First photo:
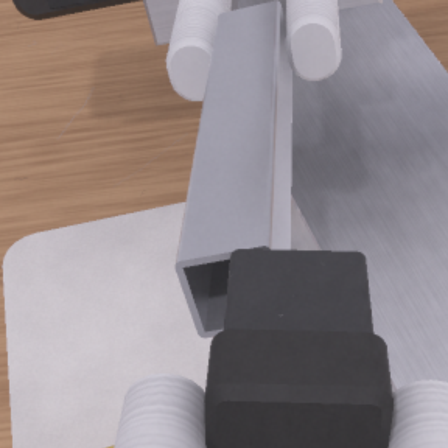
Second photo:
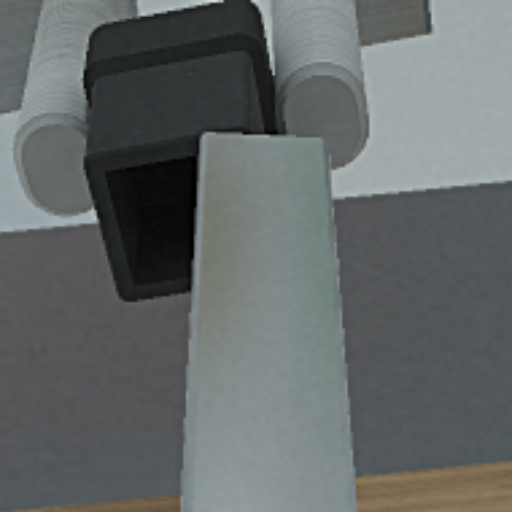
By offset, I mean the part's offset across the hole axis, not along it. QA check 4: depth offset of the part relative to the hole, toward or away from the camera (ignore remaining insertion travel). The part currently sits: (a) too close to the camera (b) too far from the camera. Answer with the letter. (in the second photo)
a
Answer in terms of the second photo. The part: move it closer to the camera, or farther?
Farther
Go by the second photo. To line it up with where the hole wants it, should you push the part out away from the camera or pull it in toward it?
Push out
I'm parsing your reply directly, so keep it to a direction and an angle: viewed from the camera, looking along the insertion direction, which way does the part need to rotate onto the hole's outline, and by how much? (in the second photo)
counterclockwise 13.7°
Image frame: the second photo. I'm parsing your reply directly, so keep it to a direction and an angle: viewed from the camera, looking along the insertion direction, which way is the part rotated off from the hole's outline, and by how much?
clockwise 13.7°
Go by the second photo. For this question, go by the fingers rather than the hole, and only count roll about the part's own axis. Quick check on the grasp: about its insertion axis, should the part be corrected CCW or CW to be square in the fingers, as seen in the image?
CCW
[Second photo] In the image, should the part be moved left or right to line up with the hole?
Left
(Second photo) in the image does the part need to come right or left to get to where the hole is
left
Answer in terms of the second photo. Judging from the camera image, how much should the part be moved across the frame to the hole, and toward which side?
9.3 mm toward the left
